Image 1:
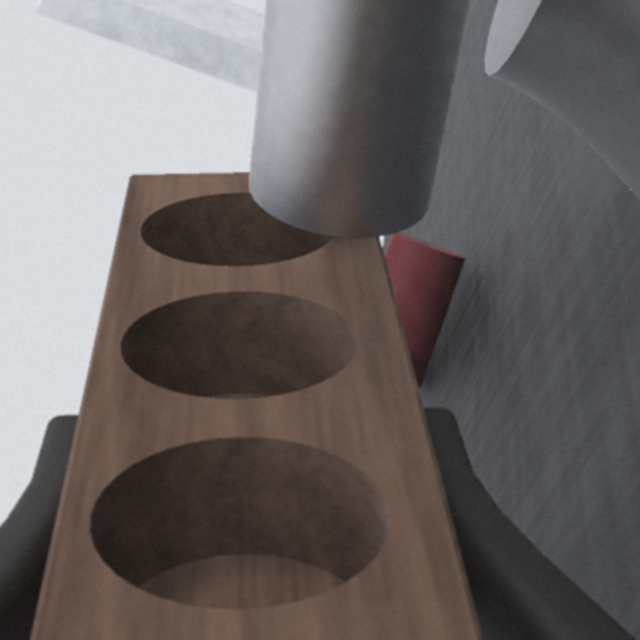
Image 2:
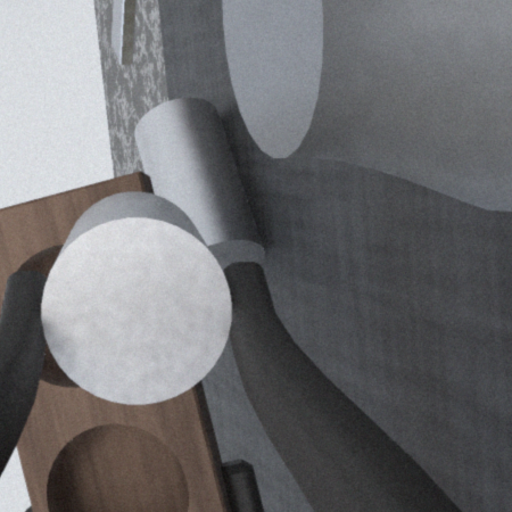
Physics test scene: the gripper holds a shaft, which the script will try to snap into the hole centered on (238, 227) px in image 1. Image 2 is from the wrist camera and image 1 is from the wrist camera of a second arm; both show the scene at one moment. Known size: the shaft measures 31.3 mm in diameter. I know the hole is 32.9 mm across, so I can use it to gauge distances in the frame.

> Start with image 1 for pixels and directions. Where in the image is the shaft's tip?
(338, 190)

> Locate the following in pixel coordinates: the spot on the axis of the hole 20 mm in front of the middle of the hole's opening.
(235, 109)

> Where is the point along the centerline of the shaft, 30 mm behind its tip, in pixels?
(363, 21)

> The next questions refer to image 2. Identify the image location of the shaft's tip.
(134, 261)

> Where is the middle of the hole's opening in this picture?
(71, 315)

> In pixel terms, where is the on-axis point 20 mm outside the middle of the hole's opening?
(53, 322)

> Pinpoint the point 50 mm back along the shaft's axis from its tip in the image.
(136, 302)

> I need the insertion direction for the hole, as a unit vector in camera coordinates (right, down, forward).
[0.15, -0.04, 0.99]

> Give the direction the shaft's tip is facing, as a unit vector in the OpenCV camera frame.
[0.01, -0.16, 0.99]

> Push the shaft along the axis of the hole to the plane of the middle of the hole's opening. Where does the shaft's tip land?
(136, 261)

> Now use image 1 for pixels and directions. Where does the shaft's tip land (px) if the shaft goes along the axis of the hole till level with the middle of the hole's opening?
(338, 206)

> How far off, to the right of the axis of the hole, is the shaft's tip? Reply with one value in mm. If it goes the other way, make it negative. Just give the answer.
17.1

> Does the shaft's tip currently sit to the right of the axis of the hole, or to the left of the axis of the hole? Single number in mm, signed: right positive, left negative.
17.1

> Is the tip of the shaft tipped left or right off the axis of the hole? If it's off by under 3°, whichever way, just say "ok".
left

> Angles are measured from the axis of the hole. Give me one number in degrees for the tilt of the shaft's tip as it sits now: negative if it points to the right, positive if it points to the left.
+6°

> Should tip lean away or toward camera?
toward

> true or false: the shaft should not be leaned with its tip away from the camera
true

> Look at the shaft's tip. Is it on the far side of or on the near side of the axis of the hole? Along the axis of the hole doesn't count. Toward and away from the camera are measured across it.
far side

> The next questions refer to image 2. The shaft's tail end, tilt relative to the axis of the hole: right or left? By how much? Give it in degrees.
right, 8°

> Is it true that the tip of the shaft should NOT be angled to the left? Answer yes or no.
yes

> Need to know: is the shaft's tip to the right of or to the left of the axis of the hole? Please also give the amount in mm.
right, 14.8 mm

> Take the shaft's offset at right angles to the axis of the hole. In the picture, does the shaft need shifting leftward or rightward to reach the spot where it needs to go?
It needs shifting leftward.
